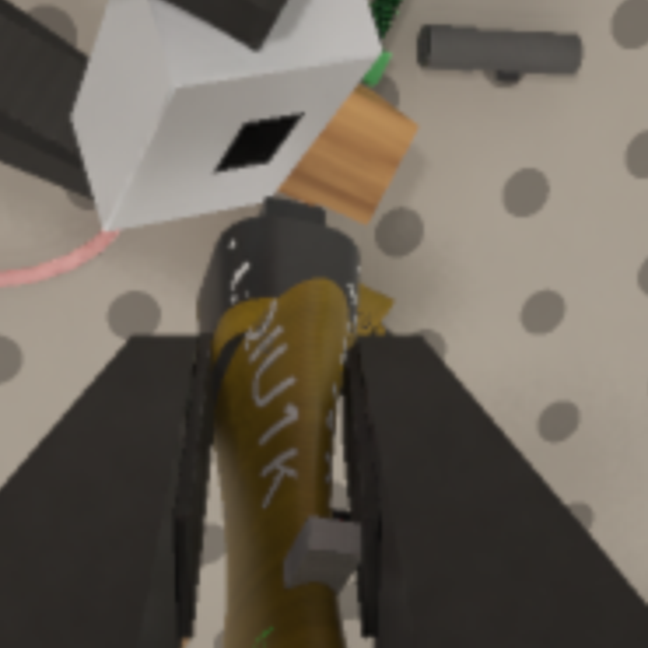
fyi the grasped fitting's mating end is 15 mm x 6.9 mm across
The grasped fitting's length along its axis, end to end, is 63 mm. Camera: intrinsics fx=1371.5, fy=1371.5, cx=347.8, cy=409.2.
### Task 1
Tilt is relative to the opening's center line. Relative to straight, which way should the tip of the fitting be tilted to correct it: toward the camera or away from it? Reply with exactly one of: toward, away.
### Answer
toward
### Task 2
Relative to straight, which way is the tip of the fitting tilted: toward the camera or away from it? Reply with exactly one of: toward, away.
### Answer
away
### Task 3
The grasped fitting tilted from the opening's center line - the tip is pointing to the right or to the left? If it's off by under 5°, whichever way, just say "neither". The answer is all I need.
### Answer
right
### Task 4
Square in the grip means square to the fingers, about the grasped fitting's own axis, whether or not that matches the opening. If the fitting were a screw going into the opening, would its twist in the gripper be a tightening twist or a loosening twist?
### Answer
It would be a tightening twist of 15 degrees.
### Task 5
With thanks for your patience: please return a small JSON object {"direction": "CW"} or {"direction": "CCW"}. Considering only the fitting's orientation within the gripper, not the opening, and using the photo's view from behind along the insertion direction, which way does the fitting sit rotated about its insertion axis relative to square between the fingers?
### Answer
{"direction": "CW"}
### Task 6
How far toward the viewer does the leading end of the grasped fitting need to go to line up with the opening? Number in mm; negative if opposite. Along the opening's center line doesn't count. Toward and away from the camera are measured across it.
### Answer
-1
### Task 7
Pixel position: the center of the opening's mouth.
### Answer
(257, 144)
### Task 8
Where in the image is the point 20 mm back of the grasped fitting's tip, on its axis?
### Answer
(276, 384)
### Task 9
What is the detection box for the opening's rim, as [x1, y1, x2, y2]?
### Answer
[212, 112, 305, 173]
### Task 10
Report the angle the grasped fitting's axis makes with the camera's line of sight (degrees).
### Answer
47°
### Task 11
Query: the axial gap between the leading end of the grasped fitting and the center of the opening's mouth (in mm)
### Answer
12 mm
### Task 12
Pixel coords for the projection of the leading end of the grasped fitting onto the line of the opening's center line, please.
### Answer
(286, 243)
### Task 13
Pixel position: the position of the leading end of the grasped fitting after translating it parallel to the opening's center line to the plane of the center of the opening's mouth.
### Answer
(247, 143)
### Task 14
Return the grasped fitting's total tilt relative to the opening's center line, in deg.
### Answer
32°
